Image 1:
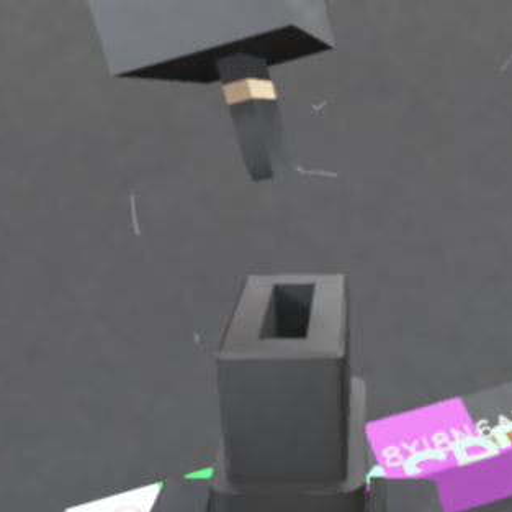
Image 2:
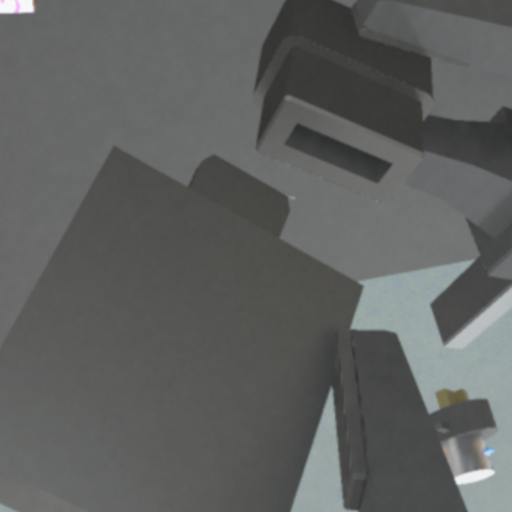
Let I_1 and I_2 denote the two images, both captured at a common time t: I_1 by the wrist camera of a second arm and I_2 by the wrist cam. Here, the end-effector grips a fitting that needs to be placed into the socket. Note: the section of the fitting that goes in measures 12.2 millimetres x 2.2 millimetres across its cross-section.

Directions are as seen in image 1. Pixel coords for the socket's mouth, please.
(288, 309)
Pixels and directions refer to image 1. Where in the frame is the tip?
(273, 175)
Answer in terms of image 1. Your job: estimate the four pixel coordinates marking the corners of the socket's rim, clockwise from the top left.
(273, 283), (315, 283), (306, 338), (257, 339)
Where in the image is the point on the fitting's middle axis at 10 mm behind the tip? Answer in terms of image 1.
(243, 64)
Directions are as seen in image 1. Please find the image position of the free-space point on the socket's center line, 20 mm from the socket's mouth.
(276, 62)
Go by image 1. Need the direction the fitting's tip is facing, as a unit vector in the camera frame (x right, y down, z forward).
[0.25, 0.93, 0.27]
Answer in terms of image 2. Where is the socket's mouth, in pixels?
(338, 154)
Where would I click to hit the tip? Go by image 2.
(248, 178)
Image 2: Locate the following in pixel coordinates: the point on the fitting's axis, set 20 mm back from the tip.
(189, 312)
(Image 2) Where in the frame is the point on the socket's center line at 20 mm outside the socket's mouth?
(331, 265)
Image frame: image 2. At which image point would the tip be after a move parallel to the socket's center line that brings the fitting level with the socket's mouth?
(255, 132)
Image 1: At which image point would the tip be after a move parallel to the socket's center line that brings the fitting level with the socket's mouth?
(278, 270)
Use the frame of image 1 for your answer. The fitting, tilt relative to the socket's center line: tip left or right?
right
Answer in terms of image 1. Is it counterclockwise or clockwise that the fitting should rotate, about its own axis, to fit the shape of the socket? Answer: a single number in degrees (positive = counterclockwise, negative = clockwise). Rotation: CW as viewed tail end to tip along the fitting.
3
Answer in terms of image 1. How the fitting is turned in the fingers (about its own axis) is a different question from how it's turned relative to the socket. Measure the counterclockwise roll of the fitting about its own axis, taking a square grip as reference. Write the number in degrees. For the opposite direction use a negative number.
-23
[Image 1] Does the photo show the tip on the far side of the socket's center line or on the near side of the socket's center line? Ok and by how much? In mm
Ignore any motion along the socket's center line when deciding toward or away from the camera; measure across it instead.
far side, 11.1 mm
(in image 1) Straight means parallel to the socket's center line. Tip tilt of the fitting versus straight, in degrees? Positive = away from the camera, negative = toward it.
-10°
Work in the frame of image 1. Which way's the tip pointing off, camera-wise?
Toward the camera.
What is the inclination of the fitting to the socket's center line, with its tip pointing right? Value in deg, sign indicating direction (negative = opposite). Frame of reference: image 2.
12
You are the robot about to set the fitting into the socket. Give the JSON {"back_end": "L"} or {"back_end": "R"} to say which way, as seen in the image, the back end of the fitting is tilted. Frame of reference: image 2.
{"back_end": "L"}
